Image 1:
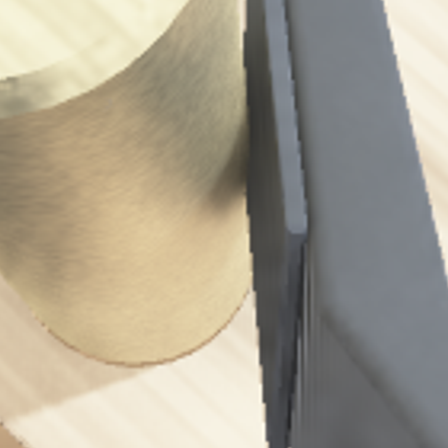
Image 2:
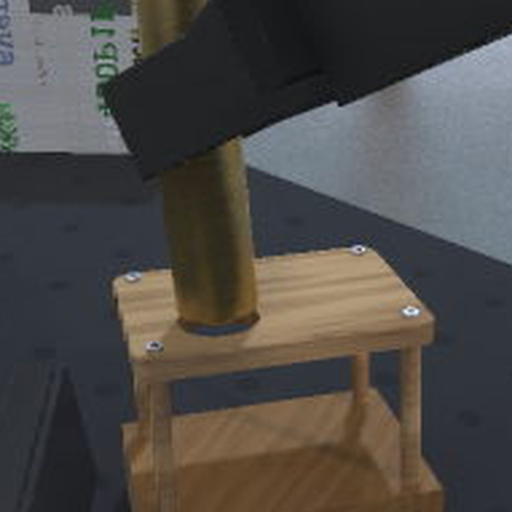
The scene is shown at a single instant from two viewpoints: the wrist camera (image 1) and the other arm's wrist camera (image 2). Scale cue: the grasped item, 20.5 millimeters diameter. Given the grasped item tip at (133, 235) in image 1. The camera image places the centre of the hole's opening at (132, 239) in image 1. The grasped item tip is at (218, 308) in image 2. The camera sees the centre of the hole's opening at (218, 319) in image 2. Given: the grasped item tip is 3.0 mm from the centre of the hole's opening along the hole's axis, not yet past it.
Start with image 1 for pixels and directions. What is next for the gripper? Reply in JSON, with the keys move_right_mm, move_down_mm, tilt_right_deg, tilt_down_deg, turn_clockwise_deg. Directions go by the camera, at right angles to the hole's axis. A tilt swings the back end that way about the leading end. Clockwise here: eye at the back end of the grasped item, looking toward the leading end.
{"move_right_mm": 0.0, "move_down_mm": -0.1, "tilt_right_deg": 4, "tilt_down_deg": 0, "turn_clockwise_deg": 0}
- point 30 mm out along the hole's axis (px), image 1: (140, 183)
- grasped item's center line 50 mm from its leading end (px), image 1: (85, 126)
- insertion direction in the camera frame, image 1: [0.07, 0.35, 0.93]
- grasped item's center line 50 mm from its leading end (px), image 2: (195, 117)
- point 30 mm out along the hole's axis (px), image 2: (211, 206)
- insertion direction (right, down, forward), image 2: [0.03, 0.93, 0.36]
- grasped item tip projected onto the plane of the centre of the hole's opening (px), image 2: (218, 319)
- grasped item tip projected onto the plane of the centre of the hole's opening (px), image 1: (132, 240)
